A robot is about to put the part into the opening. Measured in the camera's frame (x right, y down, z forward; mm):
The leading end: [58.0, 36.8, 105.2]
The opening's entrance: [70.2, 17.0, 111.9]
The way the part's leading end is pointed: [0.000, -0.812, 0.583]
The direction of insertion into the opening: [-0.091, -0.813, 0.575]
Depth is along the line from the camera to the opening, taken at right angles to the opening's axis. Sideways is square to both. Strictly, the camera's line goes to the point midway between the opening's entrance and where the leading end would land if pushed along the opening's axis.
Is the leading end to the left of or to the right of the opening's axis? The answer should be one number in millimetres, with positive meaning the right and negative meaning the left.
-15.0

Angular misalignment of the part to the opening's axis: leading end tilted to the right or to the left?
right

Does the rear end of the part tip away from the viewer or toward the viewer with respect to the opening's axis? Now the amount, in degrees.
toward, 3 degrees
